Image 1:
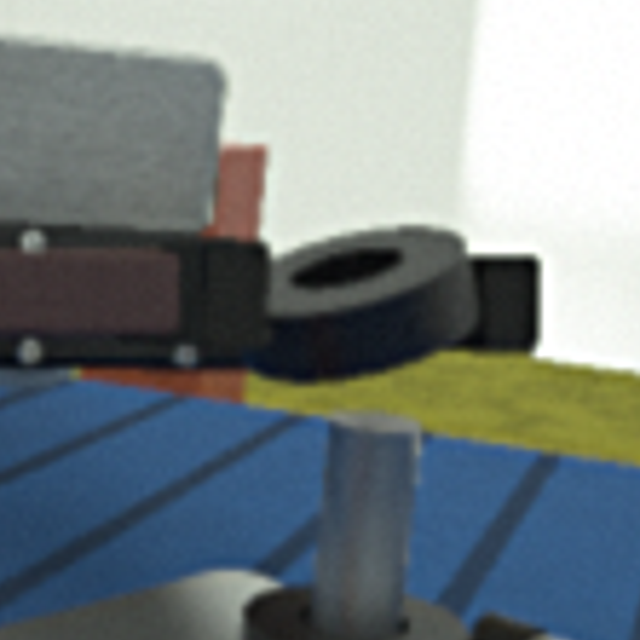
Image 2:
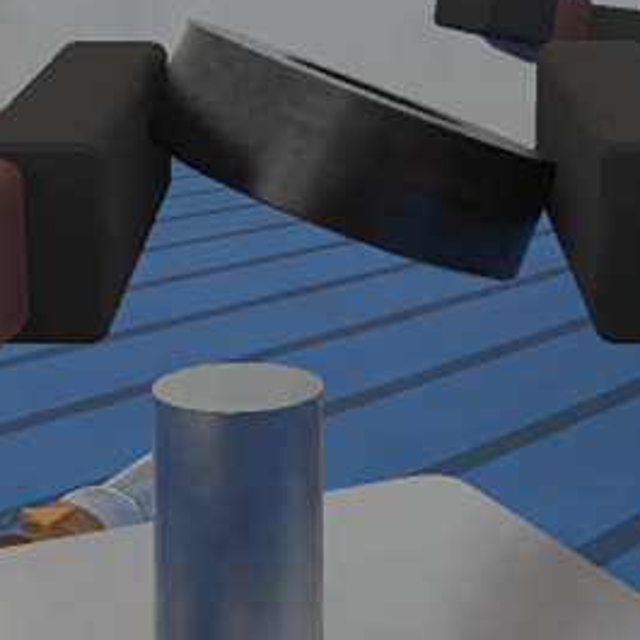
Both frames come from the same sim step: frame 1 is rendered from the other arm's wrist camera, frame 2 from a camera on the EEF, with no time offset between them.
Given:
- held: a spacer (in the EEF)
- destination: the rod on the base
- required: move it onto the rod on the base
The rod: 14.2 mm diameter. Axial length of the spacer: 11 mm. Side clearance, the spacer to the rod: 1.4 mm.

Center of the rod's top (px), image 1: [376, 421]
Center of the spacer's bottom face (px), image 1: [362, 335]
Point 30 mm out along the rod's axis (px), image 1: [396, 225]
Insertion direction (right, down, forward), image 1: [-0.10, 0.99, 0.09]
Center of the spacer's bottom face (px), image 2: [330, 201]
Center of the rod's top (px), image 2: [238, 385]
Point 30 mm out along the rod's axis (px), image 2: [237, 27]
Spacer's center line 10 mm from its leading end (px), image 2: [371, 96]
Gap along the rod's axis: 14.4 mm
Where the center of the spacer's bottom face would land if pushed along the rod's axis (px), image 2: [330, 363]
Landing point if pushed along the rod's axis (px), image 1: [352, 432]

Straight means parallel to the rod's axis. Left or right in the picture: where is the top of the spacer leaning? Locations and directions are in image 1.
Left

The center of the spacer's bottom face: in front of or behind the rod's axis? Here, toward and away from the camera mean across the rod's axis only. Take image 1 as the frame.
In front

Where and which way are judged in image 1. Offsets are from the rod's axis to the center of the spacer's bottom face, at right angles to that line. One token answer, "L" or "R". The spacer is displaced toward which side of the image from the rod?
L

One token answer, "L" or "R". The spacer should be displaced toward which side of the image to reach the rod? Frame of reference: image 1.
R

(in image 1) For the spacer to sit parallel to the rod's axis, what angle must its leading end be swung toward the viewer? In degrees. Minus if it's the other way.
12

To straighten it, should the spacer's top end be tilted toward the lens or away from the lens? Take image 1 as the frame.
Away from the lens, 12 degrees.

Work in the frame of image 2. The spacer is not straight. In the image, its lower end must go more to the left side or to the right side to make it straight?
right

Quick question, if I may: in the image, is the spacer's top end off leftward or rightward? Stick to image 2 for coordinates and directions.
It is off 22° rightward.

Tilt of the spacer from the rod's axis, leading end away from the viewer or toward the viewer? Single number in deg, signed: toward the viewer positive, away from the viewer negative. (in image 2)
1
